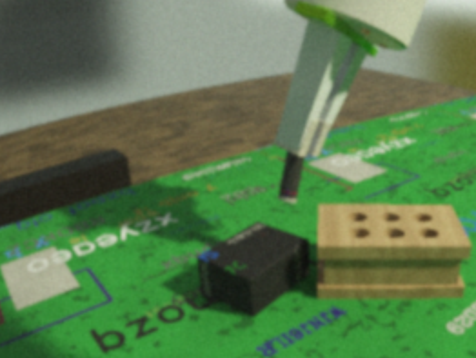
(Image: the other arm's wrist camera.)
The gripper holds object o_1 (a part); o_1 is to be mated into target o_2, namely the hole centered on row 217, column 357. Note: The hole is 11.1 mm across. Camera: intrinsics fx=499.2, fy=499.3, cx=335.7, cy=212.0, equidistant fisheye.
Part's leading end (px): (286, 200)
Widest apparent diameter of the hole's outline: 21 px
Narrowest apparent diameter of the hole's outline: 9 px
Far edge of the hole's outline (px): (356, 212)
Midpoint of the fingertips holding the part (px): (296, 150)
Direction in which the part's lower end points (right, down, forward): [-0.20, 0.96, 0.18]
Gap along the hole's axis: 5.0 mm
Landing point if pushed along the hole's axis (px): (287, 208)
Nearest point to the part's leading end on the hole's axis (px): (357, 208)
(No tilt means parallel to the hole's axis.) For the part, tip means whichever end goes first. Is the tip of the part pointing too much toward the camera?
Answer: Yes
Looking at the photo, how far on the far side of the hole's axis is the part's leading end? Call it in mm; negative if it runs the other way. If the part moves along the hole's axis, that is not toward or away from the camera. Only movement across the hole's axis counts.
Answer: 10.0
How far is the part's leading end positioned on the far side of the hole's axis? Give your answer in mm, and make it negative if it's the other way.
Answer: 10.0
